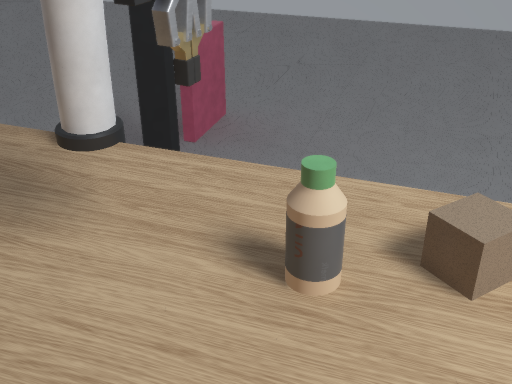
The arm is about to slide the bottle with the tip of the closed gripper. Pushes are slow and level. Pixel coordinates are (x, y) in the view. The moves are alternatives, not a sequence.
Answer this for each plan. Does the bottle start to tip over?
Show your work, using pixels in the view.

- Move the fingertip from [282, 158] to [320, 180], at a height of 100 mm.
Center of mass: [315, 231]
The push is 100 mm up, and the edge of the base is 25 mm past the center of mass.
Tipping takes table friction over about 0.2, and most tables have more.
Answer: Yes.

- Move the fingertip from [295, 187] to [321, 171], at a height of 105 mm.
Center of mass: [315, 231]
The push is 105 mm up, and the edge of the base is 25 mm past the center of mass.
Tipping takes table friction over about 0.2, and most tables have more.
Answer: Yes.
